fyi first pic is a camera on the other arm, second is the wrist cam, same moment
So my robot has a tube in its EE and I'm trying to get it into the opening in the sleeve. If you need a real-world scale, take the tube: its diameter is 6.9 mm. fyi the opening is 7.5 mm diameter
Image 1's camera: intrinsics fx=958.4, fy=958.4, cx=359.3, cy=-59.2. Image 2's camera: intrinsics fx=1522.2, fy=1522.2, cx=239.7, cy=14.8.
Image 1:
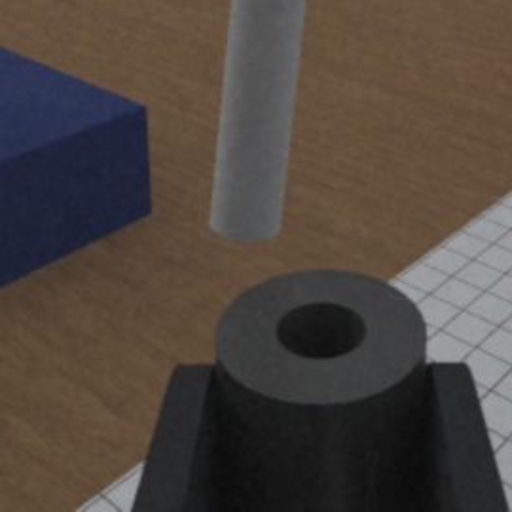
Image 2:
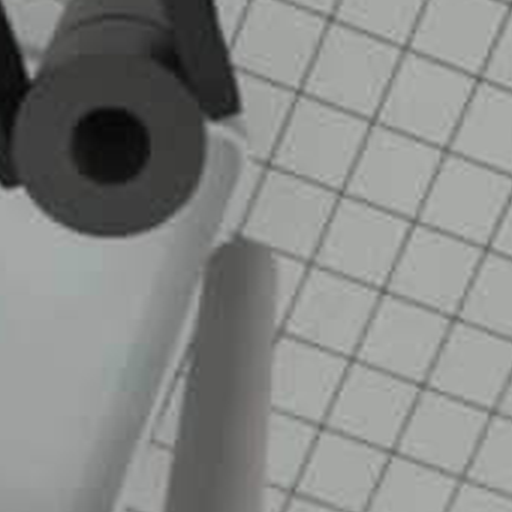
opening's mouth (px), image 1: (321, 329)
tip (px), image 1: (245, 224)
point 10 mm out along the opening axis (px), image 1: (321, 222)
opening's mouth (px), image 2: (109, 146)
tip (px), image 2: (242, 272)
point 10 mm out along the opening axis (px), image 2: (103, 179)
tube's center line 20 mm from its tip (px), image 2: (228, 385)
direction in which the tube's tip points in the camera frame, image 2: [0.06, -0.29, 0.95]
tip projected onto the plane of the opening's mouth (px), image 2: (241, 268)
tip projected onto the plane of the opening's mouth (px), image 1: (245, 233)
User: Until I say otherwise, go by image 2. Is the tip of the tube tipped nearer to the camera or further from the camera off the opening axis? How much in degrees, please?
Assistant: 5.8 deg nearer
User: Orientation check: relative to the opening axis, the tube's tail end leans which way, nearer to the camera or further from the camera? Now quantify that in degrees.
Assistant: 5.8 deg further
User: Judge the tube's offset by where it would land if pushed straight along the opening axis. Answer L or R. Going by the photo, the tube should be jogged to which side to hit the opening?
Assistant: L
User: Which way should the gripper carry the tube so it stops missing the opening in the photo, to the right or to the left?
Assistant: It should carry it to the left.
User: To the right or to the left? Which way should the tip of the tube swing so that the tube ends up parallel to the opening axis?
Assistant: left
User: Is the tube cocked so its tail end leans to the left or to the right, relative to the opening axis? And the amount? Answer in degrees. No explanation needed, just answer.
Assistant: 4.6 deg left
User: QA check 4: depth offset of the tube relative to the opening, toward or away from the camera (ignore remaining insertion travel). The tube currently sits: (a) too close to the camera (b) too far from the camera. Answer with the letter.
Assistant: b
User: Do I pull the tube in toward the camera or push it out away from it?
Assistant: Pull it in toward the camera, 11.4 mm.
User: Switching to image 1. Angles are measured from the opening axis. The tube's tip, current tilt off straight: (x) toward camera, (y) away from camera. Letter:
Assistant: x
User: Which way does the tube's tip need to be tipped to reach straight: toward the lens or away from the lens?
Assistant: Away from the lens, by 3.4°.
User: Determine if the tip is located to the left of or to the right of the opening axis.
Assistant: left
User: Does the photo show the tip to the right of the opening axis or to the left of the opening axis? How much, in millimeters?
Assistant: 6.8 mm left
